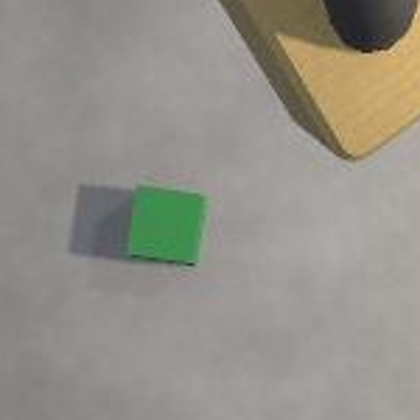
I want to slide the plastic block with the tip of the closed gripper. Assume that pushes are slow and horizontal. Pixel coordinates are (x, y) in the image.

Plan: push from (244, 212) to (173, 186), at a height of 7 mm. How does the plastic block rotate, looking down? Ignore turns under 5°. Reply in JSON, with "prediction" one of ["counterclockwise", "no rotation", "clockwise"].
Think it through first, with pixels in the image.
In the image, it goes mostly left.
The center of mass is at (167, 226).
The push's line passes above the center of mass.
Pushing left, above the center of mass, turns it counterclockwise.
Answer: {"prediction": "counterclockwise"}
